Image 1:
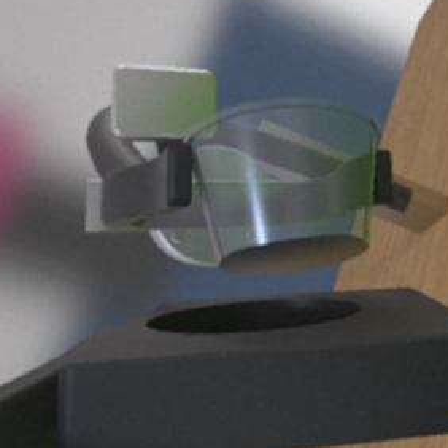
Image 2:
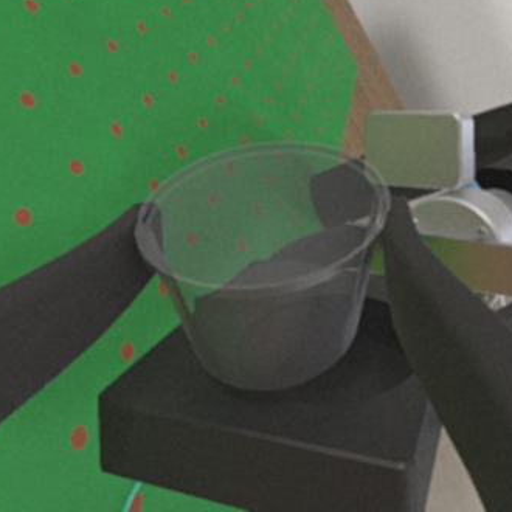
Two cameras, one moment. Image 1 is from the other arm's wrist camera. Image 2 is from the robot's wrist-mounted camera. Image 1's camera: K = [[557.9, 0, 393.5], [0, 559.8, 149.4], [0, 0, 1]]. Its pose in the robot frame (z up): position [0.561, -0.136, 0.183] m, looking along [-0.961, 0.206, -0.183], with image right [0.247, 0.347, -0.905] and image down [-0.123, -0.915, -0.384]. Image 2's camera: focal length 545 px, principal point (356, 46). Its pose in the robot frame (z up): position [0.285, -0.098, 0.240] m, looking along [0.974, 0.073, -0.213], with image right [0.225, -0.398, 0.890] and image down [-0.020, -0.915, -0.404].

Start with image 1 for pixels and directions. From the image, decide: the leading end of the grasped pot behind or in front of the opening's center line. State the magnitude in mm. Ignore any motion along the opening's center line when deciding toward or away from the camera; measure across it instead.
behind, 13.3 mm

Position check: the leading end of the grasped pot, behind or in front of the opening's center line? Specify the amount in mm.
behind, 13.3 mm

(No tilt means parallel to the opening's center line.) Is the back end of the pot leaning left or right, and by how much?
Left, 4°

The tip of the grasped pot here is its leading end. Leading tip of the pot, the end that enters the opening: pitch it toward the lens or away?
Away

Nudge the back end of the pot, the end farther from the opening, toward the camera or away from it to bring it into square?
Toward the camera
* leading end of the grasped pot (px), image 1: (296, 257)
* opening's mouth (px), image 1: (258, 313)
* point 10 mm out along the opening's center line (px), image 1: (258, 269)
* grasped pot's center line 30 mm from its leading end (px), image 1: (286, 153)
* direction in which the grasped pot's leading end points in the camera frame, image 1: [0.16, 0.91, -0.37]
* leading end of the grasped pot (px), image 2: (277, 316)
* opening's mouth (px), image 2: (331, 339)
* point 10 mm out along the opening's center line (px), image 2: (330, 302)
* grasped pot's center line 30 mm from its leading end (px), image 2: (267, 210)
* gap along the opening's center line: 11.9 mm
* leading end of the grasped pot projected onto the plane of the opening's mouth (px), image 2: (278, 364)
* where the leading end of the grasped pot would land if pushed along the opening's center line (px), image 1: (296, 303)

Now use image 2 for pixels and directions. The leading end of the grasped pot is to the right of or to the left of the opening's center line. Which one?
left
